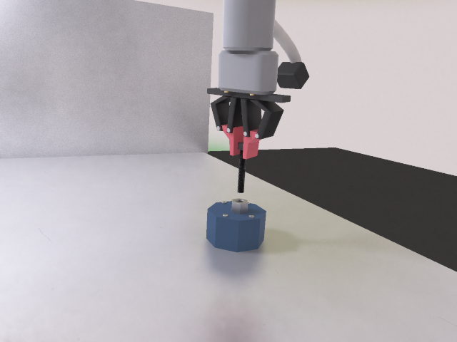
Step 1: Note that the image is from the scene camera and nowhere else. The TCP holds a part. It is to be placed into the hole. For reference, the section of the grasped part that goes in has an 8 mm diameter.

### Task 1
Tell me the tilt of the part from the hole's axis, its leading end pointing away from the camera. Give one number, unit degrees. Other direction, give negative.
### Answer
0

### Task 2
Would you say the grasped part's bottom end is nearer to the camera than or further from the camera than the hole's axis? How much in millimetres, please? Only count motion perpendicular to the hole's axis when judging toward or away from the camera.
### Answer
Unclear from this view: probably between 2 mm nearer and 14 mm further. I'd look again from closer, or from another side.
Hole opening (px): [239, 200]
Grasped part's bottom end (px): [240, 192]
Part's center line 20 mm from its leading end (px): [241, 175]
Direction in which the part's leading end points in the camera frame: [-0.05, 0.97, 0.23]
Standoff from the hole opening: 10 mm
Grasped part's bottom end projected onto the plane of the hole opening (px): [240, 200]
